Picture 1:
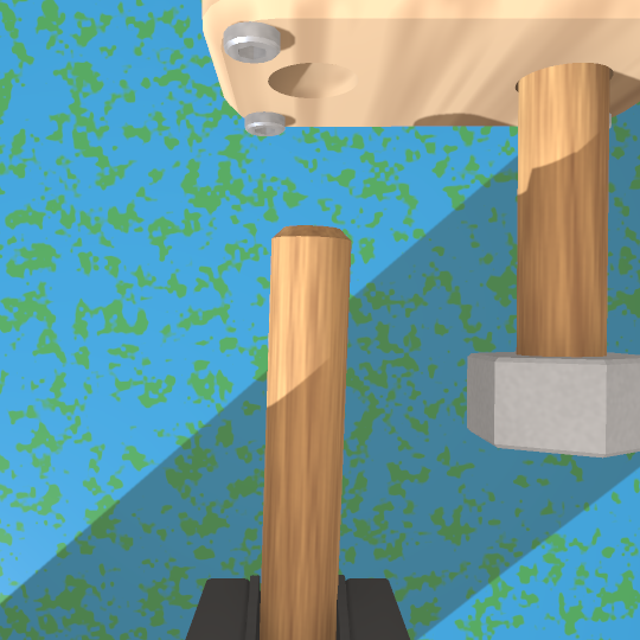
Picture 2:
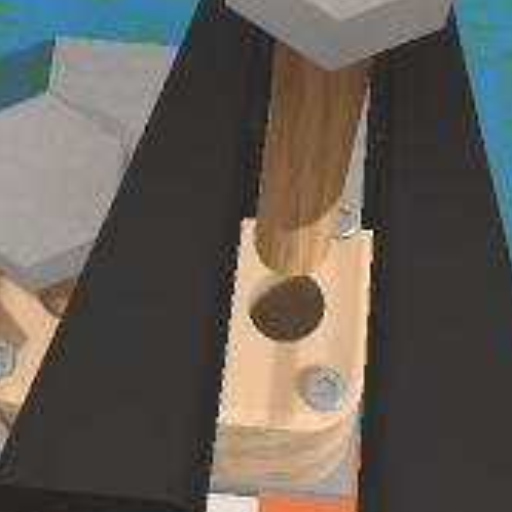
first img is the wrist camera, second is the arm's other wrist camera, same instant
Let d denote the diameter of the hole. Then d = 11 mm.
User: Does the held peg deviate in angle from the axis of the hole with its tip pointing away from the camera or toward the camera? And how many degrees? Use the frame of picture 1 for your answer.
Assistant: toward, 2.2 deg

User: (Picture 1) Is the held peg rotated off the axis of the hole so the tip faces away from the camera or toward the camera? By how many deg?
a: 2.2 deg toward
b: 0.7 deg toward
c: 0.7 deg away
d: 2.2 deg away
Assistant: a

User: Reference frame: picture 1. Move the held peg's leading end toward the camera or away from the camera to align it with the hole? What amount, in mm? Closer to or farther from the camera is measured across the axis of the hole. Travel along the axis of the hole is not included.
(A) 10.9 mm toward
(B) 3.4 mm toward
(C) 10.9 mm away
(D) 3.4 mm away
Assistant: B

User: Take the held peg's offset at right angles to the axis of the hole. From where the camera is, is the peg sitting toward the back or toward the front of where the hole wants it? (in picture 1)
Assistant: back

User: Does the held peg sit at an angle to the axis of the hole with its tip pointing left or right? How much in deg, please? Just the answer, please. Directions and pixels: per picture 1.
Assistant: right, 2.1 deg

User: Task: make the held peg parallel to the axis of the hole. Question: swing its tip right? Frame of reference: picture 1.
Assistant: no
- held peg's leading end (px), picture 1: (311, 228)
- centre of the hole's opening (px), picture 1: (313, 81)
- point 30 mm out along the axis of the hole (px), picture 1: (313, 329)
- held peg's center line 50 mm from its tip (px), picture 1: (298, 609)
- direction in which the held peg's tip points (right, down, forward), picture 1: [0.03, -1.00, -0.07]
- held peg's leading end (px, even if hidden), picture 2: (291, 244)
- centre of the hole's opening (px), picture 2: (286, 305)
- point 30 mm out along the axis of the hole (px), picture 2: (290, 237)
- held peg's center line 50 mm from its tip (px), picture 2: (320, 75)
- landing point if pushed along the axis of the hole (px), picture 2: (289, 283)
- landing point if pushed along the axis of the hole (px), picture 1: (311, 92)

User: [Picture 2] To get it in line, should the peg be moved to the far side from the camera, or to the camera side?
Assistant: To the camera side, 3.4 mm.

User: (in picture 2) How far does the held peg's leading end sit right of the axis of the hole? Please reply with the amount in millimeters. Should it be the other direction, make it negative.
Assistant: 0.2
